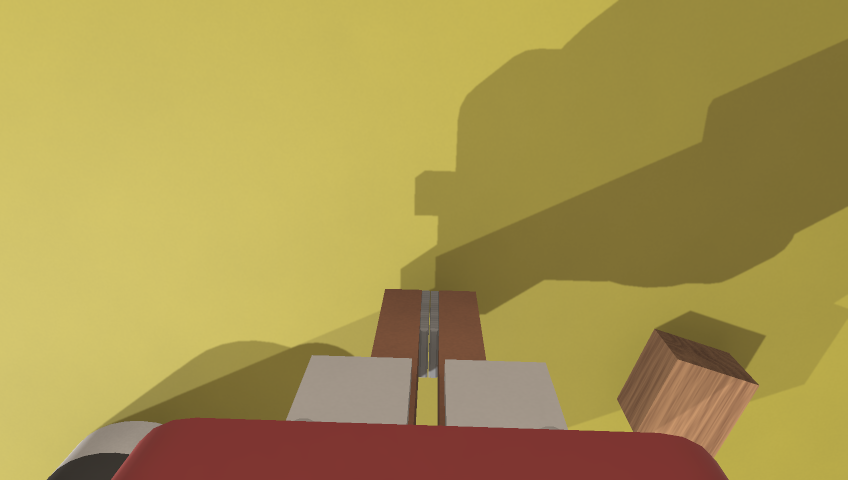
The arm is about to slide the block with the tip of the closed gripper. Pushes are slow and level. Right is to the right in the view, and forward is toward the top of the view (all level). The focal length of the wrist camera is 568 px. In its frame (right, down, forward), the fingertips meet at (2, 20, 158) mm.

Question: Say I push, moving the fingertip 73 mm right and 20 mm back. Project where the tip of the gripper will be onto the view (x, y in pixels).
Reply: (682, 377)

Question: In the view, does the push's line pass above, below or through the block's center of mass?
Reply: Above it

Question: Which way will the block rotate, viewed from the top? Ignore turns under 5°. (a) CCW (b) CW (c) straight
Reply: b

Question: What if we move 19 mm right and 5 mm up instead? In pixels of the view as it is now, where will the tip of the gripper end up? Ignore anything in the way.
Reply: (498, 320)

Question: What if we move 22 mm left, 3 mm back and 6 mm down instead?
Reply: (355, 310)
